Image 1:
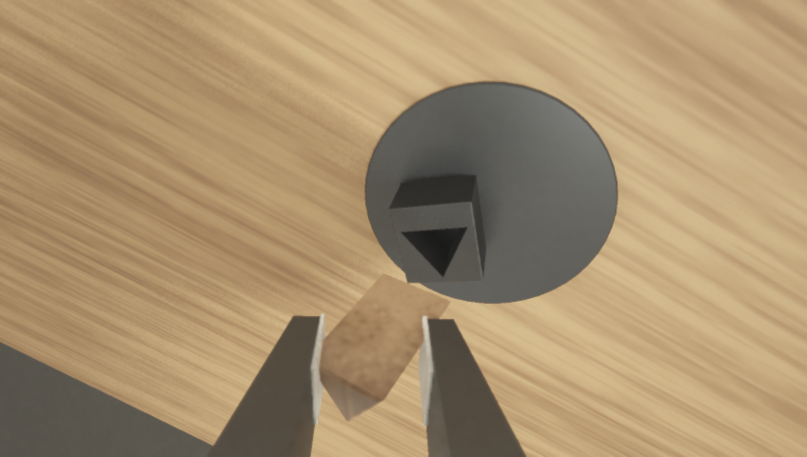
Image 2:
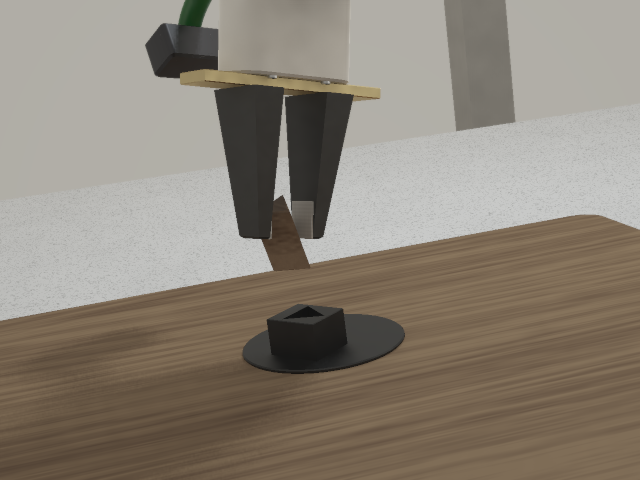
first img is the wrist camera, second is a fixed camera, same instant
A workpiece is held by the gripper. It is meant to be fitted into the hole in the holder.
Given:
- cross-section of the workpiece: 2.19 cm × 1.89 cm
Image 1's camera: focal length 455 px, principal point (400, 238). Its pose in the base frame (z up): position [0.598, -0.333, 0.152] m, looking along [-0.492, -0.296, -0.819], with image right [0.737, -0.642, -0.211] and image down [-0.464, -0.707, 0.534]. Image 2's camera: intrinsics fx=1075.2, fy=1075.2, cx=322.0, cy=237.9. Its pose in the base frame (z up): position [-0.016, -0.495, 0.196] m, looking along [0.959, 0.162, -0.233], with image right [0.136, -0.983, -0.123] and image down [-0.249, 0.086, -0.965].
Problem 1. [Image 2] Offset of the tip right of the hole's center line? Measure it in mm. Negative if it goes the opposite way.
-1.0
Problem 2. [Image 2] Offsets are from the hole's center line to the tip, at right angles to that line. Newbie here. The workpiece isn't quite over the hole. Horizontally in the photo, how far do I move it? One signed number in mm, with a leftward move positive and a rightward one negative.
-1.0 mm
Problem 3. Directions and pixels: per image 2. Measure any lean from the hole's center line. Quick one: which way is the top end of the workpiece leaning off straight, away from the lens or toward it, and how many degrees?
Toward the lens, 15°
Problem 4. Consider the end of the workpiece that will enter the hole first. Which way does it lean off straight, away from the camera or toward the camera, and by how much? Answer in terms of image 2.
Away from the camera, 15°
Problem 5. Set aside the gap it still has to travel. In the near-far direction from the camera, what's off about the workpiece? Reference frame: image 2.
It's too near the camera.
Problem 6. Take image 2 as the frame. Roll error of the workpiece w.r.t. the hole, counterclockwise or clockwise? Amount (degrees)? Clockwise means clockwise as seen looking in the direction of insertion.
clockwise, 15°
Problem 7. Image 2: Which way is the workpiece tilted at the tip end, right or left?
Right
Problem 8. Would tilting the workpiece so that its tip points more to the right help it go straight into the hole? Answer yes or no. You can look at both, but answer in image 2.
no
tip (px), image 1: (416, 300)
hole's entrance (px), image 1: (436, 246)
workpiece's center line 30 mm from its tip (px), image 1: (358, 376)
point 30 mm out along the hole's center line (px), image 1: (421, 303)
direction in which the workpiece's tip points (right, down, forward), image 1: [0.51, -0.54, 0.68]
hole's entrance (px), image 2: (304, 313)
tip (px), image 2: (296, 263)
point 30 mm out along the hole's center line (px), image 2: (297, 260)
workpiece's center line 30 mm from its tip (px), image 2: (278, 216)
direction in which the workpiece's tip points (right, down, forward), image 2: [0.30, 0.83, 0.47]
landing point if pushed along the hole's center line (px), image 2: (303, 314)
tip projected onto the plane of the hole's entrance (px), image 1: (431, 247)
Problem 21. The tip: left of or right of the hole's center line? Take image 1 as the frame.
left
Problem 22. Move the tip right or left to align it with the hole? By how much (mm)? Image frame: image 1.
right, 1.6 mm
